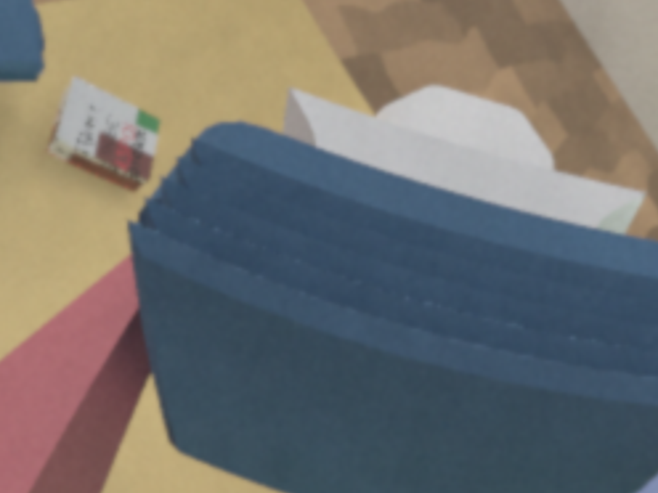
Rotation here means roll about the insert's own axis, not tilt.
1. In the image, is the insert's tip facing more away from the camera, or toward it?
Away
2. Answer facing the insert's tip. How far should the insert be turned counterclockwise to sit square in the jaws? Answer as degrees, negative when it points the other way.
-18
